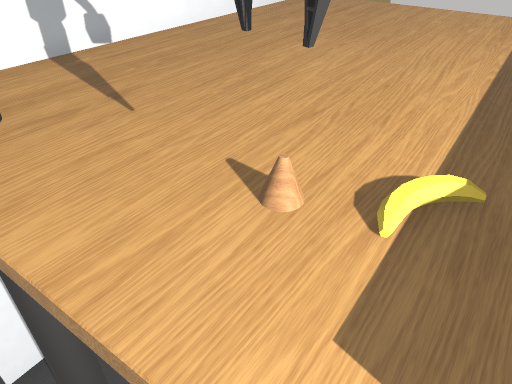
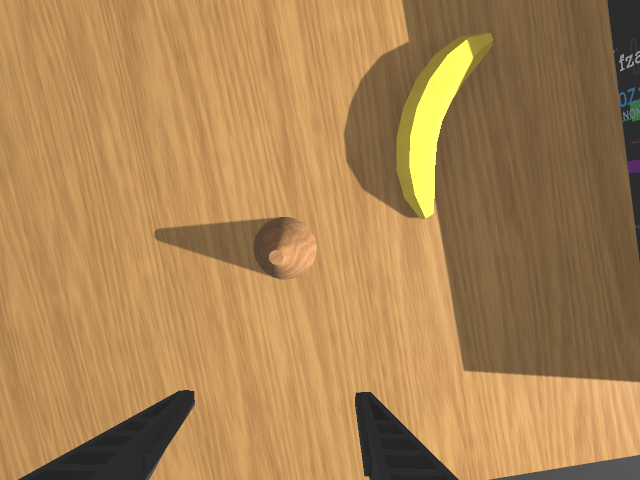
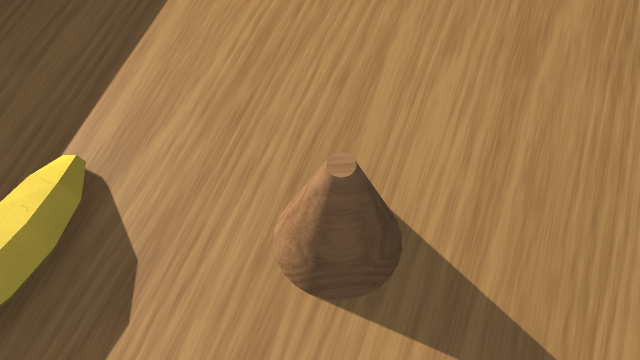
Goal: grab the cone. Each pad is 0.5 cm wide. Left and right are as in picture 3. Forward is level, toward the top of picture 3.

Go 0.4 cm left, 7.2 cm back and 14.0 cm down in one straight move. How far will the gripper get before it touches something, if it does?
All the way
